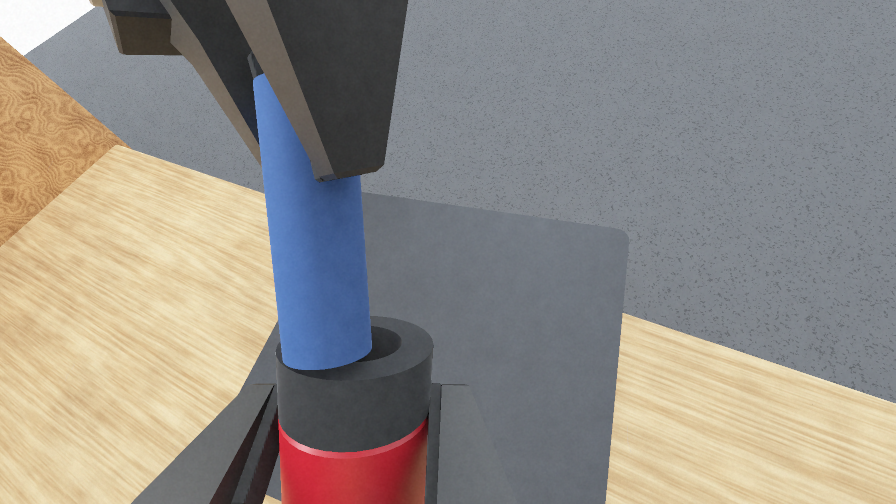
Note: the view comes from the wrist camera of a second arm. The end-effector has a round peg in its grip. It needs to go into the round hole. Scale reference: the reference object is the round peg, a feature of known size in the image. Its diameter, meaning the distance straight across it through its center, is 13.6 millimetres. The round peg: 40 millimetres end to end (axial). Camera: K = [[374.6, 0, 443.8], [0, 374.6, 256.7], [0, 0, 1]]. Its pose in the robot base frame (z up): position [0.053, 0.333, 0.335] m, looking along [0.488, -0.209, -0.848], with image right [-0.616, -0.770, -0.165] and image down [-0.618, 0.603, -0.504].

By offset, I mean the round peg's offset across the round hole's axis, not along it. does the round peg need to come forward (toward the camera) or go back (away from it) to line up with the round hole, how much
back, 8 mm
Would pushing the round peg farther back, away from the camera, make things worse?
No
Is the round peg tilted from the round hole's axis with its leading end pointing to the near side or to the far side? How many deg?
Near side, 4°
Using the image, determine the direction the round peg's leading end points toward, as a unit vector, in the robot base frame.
[-0.56, 0.54, -0.63]
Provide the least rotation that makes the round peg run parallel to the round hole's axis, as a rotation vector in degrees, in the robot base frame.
[1, -4, -4]
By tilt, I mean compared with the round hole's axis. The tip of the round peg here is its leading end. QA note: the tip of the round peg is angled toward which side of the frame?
Right
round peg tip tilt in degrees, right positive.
4
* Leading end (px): (328, 351)
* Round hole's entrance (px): (358, 341)
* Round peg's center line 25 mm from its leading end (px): (314, 192)
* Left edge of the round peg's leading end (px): (283, 357)
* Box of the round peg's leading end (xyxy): [282, 336, 371, 370]
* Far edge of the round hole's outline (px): (356, 325)
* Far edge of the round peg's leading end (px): (330, 336)
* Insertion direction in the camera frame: [-0.05, 0.98, 0.19]
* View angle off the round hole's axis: 66°
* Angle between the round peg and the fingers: 10°
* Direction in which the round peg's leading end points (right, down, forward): [0.04, 0.99, 0.15]
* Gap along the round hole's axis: 2 mm
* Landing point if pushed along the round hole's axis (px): (328, 362)
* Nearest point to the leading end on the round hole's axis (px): (358, 331)
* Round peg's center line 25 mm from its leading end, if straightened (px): (327, 192)
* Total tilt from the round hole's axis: 6°
